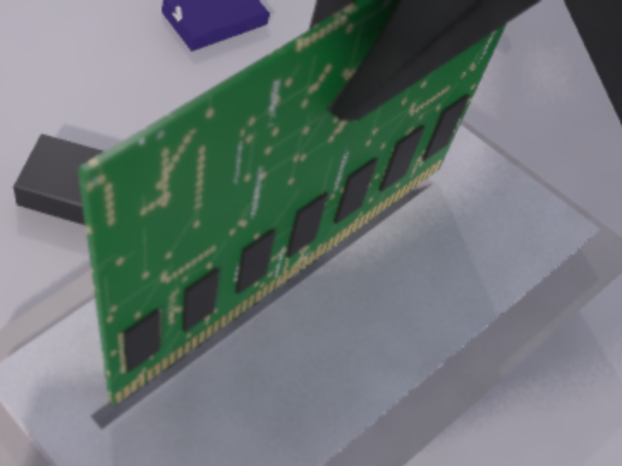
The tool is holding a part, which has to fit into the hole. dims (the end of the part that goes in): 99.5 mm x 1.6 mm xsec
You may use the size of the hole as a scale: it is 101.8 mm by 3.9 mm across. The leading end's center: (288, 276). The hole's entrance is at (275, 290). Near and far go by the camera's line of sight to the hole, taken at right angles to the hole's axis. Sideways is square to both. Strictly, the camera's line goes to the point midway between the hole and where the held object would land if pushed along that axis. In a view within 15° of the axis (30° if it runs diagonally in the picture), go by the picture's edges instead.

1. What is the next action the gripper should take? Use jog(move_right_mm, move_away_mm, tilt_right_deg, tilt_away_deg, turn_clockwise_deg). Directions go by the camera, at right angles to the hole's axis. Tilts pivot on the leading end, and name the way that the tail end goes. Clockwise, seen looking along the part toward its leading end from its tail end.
jog(-1.2, -2.6, 6, -4, 0)
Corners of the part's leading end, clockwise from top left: (118, 394), (426, 171), (432, 175), (123, 399)
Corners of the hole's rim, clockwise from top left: (91, 414), (420, 174), (432, 184), (103, 428)
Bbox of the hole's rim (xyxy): [91, 174, 432, 428]
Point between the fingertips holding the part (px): (325, 103)
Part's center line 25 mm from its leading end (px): (311, 186)
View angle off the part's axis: 41.7°
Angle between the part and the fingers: 33.4°
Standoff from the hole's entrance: 3 mm
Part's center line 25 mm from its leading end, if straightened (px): (322, 197)
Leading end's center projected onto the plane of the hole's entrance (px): (285, 282)
